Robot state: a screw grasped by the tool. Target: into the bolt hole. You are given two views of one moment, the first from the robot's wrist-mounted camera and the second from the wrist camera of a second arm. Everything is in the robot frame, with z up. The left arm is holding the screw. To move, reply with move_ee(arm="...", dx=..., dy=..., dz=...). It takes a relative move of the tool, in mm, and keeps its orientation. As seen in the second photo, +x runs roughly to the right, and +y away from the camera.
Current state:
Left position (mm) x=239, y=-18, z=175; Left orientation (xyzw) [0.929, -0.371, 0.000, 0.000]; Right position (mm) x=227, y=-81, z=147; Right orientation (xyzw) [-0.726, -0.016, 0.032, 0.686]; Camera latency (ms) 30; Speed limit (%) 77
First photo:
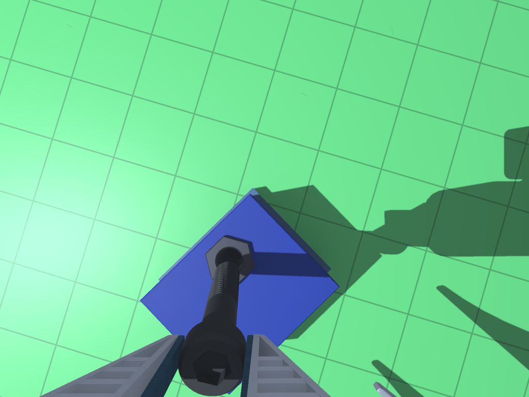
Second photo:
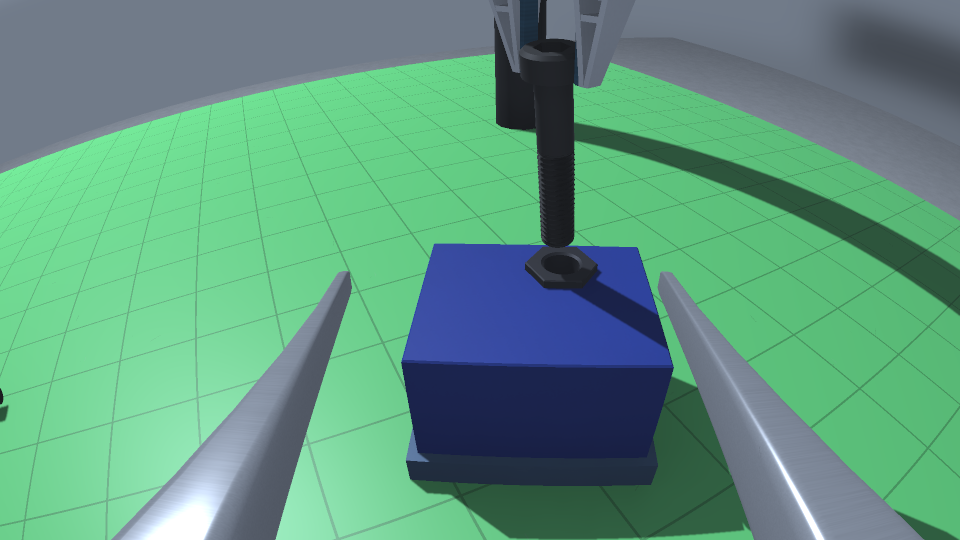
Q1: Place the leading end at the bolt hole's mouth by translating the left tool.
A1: move_ee(arm="left", dx=2, dy=3, dz=-12)
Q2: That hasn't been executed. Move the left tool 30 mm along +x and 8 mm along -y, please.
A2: move_ee(arm="left", dx=30, dy=-8, dz=0)
